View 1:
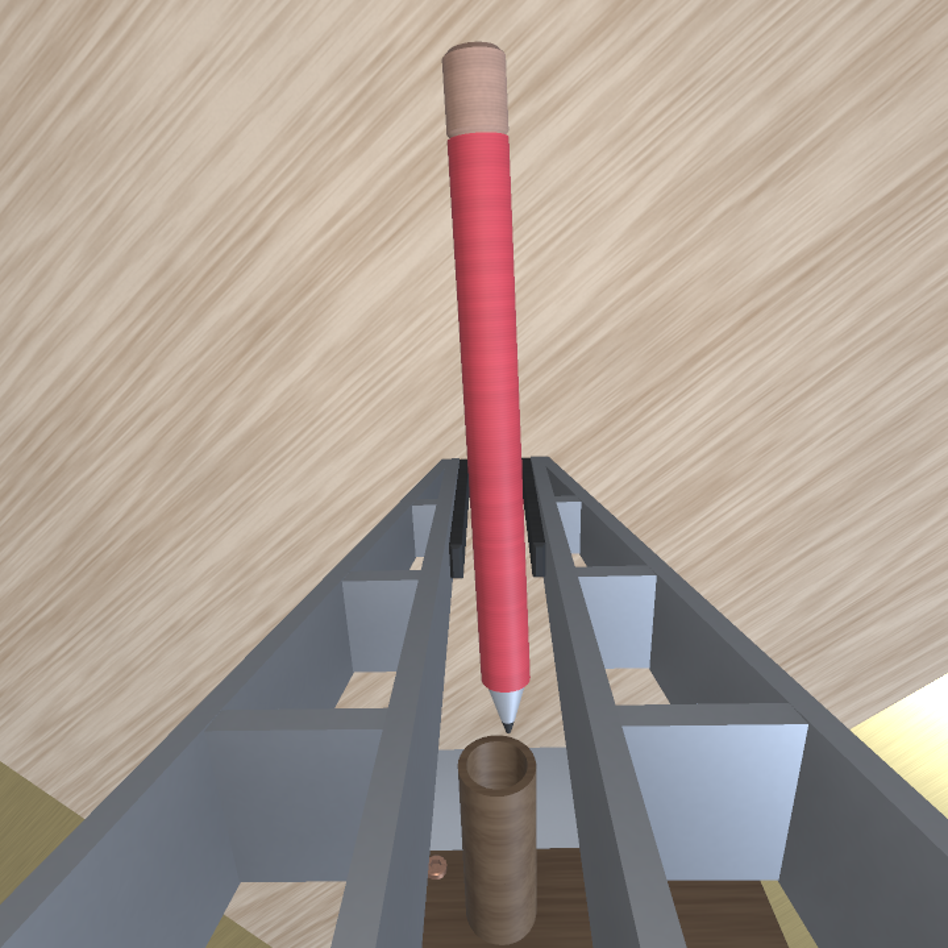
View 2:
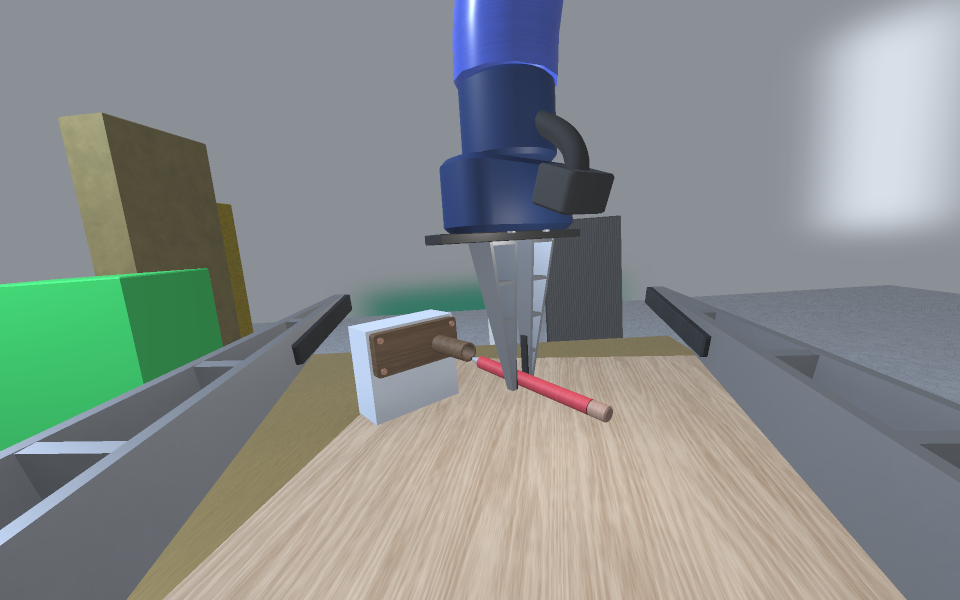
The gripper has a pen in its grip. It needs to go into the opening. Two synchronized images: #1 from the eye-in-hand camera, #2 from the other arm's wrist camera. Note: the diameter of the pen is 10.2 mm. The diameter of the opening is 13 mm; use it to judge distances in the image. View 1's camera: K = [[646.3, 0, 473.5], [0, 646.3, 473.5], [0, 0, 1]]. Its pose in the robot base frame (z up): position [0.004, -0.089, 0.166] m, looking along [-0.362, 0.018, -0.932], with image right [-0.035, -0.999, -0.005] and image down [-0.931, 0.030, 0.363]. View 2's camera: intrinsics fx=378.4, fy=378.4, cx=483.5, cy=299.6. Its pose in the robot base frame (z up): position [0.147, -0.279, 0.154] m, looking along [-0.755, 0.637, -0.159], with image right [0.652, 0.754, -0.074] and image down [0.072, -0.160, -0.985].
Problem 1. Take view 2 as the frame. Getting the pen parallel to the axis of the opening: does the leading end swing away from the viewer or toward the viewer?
Away
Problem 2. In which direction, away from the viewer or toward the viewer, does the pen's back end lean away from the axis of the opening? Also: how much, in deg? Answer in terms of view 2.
Away, 4 degrees
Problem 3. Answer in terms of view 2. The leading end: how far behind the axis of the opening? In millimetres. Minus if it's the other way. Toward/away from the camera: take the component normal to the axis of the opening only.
-1
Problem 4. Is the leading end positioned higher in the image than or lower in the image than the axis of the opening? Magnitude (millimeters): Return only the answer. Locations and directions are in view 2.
Lower, 4 mm
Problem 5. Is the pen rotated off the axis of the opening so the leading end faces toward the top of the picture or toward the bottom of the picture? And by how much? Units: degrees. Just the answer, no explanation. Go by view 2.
Up, 4 degrees
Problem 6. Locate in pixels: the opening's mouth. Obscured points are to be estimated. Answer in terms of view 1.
(496,764)
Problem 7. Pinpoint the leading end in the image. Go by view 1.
(508,732)
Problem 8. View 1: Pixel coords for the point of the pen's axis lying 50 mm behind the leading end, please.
(497,512)
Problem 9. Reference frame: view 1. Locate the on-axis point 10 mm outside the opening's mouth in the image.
(495,727)
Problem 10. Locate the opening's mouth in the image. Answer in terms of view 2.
(468,352)
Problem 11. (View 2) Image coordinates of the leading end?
(470,357)
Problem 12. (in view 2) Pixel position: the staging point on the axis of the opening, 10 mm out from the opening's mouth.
(476,354)
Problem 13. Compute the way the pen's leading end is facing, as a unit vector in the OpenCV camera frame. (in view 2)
[-0.67, -0.16, 0.72]
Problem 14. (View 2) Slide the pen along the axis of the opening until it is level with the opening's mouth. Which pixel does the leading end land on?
(466,356)
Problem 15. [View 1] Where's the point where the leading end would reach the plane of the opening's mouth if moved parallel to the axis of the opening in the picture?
(508,752)
